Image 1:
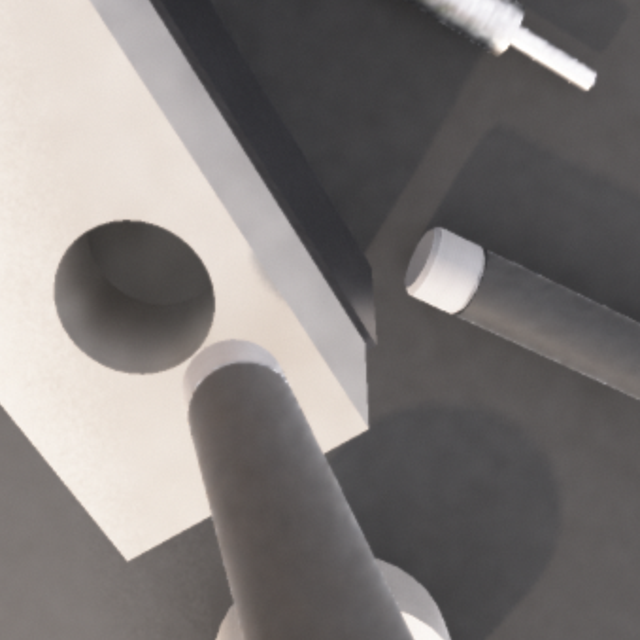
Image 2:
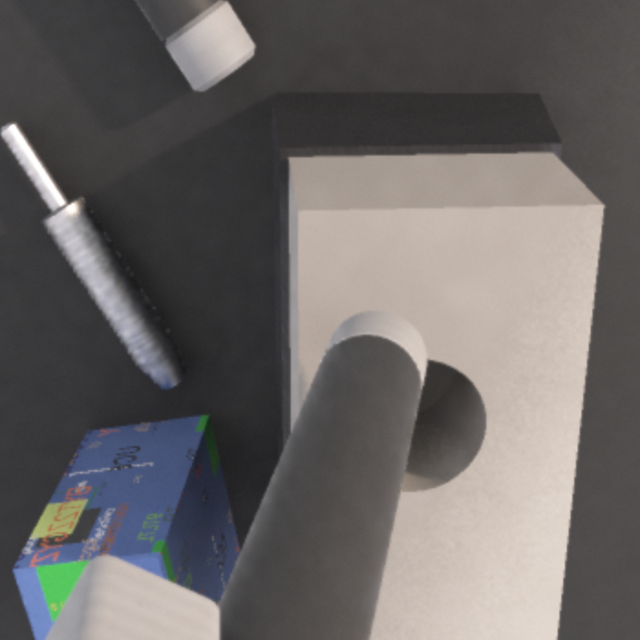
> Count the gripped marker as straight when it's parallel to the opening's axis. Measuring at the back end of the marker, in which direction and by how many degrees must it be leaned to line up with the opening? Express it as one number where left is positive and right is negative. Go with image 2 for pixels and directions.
-11°
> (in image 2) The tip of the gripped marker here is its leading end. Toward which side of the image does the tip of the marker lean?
Right
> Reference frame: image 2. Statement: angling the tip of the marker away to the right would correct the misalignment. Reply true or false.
false
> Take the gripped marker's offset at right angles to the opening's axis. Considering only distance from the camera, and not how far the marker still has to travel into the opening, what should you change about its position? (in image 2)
Move it farther from the camera
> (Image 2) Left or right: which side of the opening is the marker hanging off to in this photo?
left
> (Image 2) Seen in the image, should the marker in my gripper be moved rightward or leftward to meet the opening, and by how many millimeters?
Rightward, 2.2 mm
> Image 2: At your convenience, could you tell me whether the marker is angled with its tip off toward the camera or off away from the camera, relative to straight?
Away
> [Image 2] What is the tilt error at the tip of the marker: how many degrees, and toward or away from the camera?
4° away from the camera
